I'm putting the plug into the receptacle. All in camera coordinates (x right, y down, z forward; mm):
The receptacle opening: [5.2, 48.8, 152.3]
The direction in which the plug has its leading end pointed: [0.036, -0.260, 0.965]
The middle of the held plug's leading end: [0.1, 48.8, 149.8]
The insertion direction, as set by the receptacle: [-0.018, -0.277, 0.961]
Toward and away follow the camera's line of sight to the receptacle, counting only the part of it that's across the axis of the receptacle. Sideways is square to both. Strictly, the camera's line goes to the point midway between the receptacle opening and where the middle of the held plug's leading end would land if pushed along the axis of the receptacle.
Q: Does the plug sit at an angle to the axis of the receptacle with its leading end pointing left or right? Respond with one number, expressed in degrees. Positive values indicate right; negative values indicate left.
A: +3.1

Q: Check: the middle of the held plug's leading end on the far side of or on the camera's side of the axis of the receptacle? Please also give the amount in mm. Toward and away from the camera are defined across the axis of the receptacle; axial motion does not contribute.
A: Camera's side, 1 mm

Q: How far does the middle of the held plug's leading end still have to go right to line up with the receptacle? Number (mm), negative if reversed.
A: +5

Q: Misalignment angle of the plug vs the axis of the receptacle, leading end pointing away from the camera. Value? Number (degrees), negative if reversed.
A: +1.2
